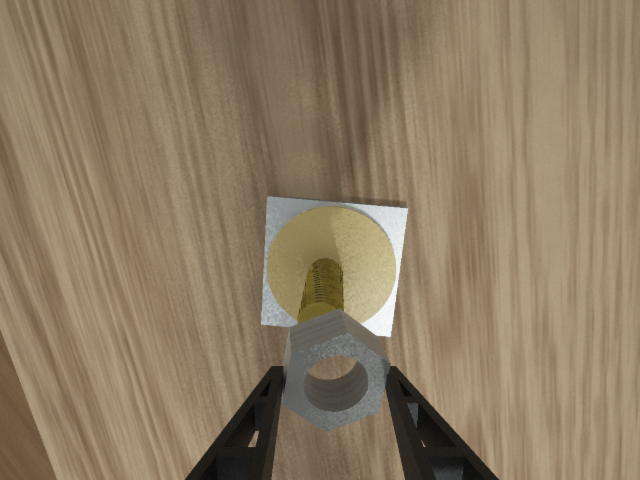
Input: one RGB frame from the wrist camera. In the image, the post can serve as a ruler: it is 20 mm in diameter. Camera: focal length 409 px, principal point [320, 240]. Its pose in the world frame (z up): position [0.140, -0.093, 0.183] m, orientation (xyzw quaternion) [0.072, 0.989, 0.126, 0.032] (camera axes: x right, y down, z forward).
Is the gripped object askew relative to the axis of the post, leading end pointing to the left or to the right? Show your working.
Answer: Leading end at [329, 354]
10 mm back along its center line: [333, 371]
If it were straight, that would be at [329, 370]
The difference has a component of 4.4 px to the right
At about 3.0 px/mm, that's 4.4 / 3.0 = 1.5 mm
Its rear end leans asin(1.5 / 10) = 9° that way, so its leading end points to the left
So: left
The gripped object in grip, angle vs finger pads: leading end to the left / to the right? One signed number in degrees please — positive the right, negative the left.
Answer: -6
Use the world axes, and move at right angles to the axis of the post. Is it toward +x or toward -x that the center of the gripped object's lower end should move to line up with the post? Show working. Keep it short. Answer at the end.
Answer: Move to the right ≈ -4.3 mm, along [-0.98, 0.21, 0.00]
Move away from the viewer ≈ -0.1 mm, along [0.21, 0.98, 0.00]
x: -4.3 × -0.98 + -0.1 × 0.21 = 4.2 mm
So: +x
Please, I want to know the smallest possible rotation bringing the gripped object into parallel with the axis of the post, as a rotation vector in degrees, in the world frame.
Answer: [3, 8, 0]
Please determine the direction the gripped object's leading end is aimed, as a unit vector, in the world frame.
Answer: [0.14, -0.06, -0.99]
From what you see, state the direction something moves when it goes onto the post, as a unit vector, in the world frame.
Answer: [0.00, 0.00, -1.00]
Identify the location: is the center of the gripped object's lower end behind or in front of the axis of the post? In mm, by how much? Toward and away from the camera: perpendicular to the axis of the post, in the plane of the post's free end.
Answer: 0.1 mm behind
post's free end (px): [320, 325]
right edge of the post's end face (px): [342, 327]
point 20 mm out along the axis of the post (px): [317, 350]
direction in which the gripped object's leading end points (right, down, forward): [-0.10, -0.29, 0.95]
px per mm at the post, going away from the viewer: 2.2
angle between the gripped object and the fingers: 6°
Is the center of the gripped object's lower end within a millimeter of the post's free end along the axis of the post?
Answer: no
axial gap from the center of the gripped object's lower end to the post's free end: 21.9 mm
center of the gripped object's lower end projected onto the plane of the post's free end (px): [331, 326]
